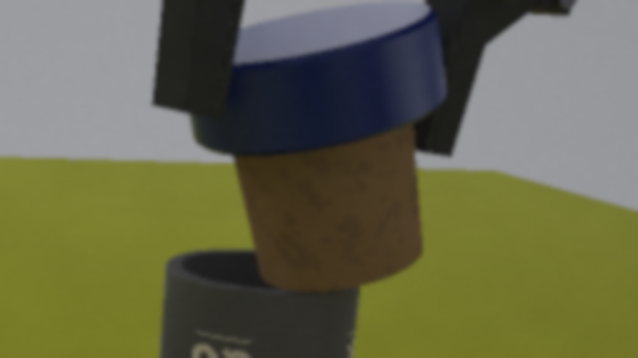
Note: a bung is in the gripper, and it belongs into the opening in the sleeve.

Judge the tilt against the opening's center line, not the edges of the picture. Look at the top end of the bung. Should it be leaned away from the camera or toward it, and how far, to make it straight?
Away from the camera, 9 degrees
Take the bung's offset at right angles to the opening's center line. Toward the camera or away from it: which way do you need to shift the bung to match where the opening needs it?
Away
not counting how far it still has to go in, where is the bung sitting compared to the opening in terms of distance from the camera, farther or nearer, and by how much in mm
nearer, 5.4 mm
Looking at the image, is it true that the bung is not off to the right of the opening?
No
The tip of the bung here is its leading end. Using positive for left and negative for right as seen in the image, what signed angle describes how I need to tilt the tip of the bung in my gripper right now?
14°
